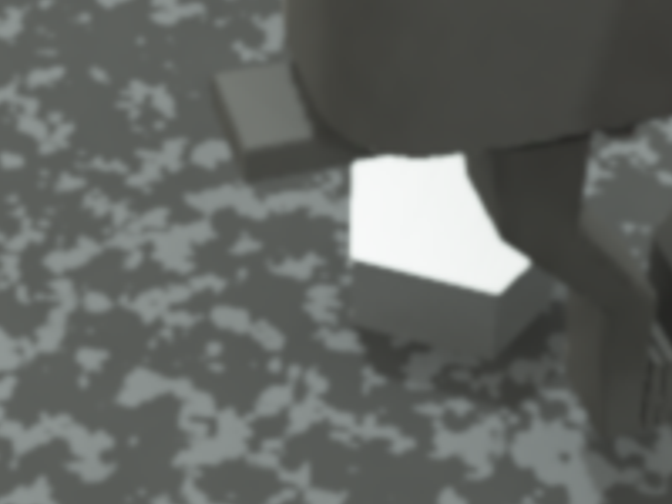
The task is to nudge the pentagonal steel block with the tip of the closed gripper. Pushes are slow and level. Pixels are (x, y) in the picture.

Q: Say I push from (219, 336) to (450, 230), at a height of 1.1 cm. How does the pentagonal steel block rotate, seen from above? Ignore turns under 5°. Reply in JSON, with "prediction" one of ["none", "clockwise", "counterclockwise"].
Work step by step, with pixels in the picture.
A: In the picture, it goes mostly right.
The center of mass is at (452, 243). Projected to the push's height, it's at (453, 228).
The push's line passes through the center of mass.
Pushing right, through the center of mass, slides it with almost no turn.
Answer: {"prediction": "none"}
